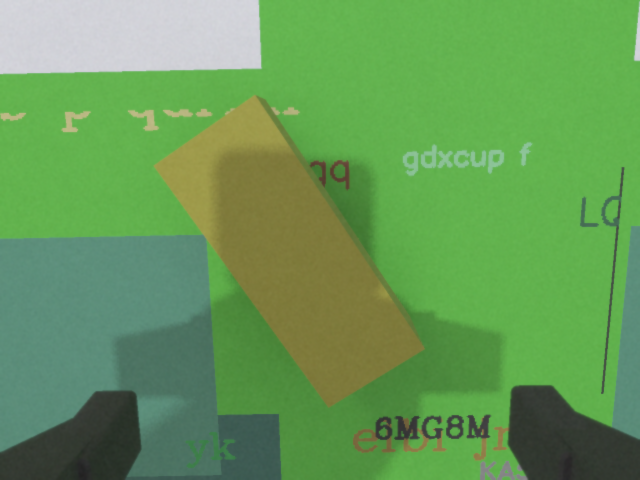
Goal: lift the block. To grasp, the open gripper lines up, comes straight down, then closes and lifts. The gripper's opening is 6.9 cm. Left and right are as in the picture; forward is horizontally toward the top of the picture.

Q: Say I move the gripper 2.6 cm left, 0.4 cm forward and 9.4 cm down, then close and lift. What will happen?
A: A finger hits the block on the way in.

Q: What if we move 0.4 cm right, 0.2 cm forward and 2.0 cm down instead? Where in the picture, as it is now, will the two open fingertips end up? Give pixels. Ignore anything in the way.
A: (187, 367) and (497, 362)

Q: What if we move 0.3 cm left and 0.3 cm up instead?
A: (119, 428) and (496, 423)
